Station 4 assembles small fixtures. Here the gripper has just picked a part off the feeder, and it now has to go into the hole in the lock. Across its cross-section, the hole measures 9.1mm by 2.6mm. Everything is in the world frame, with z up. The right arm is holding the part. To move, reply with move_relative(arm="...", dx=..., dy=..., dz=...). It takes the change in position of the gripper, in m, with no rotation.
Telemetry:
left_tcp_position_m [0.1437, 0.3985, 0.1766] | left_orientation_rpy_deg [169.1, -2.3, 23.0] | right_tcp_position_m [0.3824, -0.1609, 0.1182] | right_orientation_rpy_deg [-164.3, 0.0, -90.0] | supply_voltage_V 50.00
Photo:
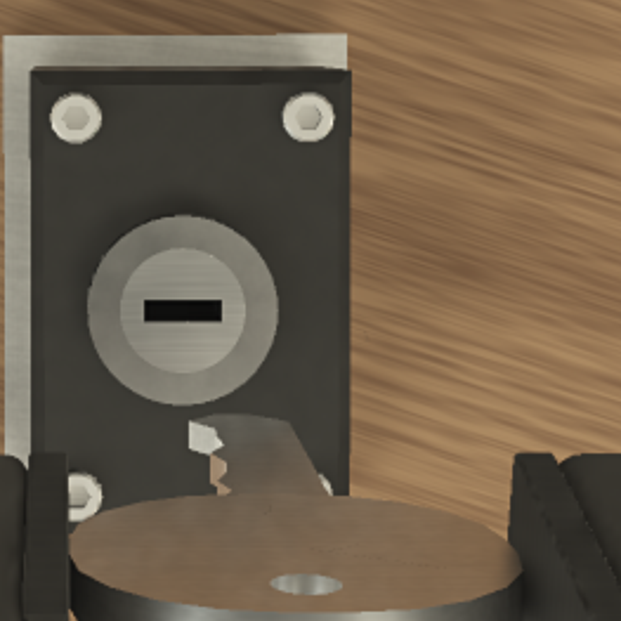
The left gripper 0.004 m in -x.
move_relative(arm="left", dx=-0.0040, dy=0.0000, dz=0.0000)

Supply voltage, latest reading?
50.00 V
